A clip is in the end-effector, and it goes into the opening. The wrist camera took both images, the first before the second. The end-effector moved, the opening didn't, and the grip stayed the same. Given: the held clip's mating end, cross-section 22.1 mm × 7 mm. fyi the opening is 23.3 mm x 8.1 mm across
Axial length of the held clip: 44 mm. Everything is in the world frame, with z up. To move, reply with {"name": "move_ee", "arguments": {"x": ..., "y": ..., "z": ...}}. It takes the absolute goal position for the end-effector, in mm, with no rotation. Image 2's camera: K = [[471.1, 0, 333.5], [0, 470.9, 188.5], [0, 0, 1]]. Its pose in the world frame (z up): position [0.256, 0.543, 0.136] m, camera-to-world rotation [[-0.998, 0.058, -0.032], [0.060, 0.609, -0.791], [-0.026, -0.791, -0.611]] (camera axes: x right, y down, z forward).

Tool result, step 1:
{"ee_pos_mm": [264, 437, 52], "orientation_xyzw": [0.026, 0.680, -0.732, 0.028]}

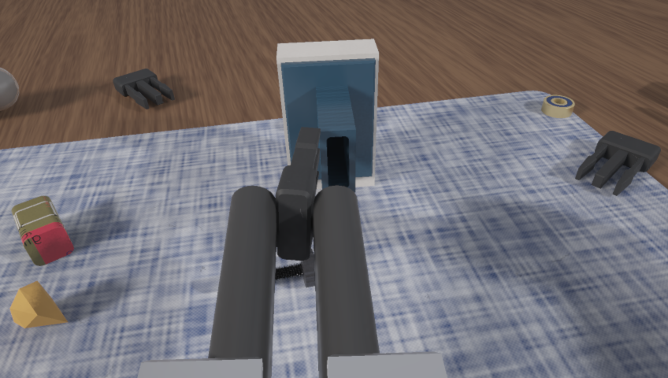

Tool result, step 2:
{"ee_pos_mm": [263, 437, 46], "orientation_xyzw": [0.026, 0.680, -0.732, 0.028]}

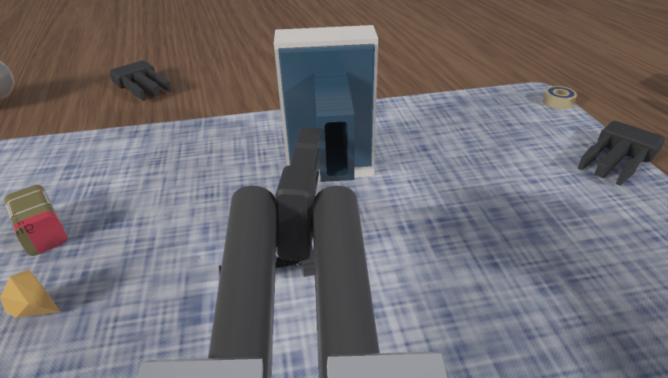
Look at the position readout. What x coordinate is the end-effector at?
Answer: 263 mm
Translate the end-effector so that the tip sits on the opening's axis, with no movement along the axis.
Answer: {"name": "move_ee", "arguments": {"x": 253, "y": 437, "z": 46}}
